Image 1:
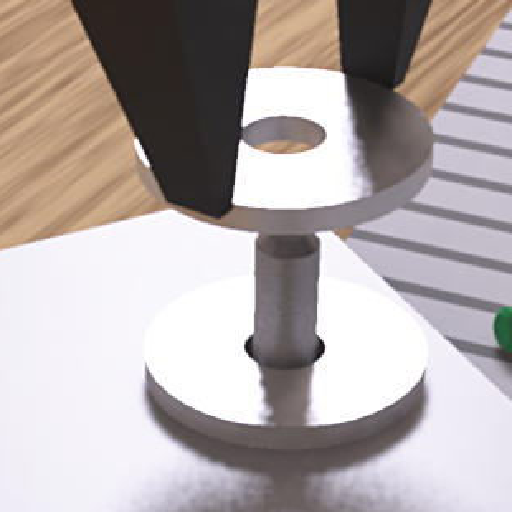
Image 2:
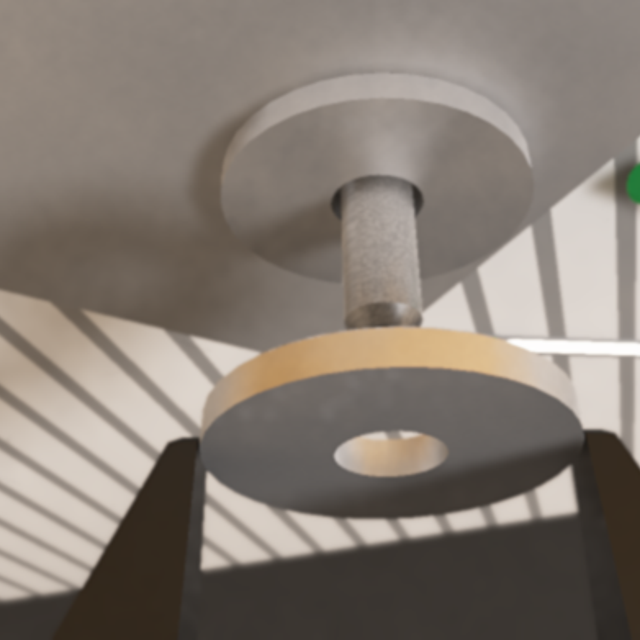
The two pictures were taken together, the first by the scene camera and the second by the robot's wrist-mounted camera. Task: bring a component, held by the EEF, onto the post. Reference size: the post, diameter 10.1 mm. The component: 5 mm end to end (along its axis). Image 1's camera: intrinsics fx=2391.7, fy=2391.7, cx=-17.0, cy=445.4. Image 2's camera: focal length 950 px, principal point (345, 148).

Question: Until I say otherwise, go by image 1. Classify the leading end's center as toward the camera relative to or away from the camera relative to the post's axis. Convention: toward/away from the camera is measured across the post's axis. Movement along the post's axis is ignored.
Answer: Away
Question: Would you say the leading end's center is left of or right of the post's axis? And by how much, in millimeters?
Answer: Left, 1 mm
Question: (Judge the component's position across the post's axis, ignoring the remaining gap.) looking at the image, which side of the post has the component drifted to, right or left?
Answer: left
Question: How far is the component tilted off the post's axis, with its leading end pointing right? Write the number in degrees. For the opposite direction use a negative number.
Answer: 0
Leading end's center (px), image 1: (283, 161)
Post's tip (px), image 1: (288, 231)
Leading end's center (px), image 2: (389, 417)
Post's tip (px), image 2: (384, 335)
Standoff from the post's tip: 11 mm
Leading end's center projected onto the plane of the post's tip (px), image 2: (384, 331)
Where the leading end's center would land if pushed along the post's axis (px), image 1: (281, 228)
